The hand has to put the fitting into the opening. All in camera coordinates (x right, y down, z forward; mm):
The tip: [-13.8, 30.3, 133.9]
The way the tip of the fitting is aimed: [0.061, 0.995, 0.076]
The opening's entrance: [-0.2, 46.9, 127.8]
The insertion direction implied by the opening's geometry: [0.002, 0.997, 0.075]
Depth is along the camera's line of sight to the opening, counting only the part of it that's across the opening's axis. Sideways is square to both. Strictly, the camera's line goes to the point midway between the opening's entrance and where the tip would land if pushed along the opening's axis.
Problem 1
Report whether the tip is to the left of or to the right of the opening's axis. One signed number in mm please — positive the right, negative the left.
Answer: -13.1

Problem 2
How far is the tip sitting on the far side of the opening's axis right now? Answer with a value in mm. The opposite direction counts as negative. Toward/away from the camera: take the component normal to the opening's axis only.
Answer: 8.1

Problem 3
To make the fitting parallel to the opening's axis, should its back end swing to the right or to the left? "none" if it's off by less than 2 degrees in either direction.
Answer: Right
